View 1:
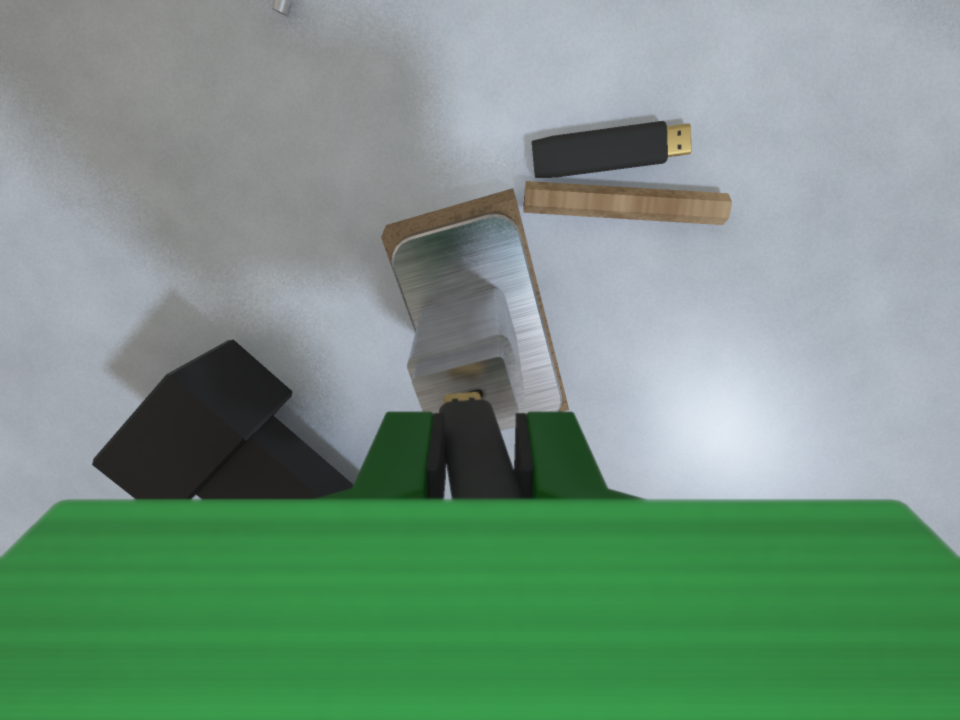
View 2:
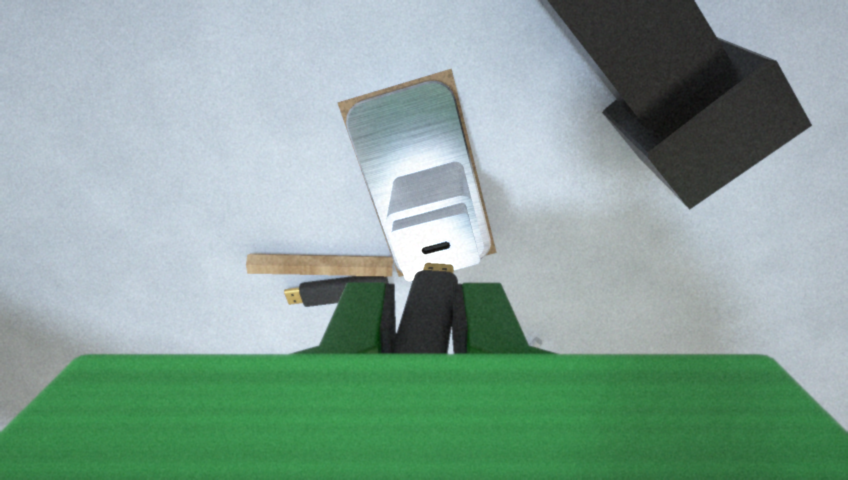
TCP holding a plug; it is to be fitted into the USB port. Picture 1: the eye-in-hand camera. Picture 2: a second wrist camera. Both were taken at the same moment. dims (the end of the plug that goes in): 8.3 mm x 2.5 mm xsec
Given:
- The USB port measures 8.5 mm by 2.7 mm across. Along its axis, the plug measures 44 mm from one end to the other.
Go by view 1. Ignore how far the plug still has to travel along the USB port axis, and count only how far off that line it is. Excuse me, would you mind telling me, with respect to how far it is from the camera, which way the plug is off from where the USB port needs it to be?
Too near the camera
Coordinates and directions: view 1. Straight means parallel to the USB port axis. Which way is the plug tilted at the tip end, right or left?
Left
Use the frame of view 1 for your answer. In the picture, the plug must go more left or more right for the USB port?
More right
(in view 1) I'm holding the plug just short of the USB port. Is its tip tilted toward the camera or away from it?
Away from the camera.
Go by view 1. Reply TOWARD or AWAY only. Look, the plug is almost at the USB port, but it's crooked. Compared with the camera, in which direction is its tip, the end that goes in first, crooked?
AWAY
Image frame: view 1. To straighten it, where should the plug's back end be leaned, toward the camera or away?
It should be leaned away from the camera.
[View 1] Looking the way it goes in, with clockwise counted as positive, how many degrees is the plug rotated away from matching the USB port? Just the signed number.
+15.8
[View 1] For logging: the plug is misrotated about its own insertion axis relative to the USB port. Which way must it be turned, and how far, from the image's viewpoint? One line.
counterclockwise 15.8 degrees
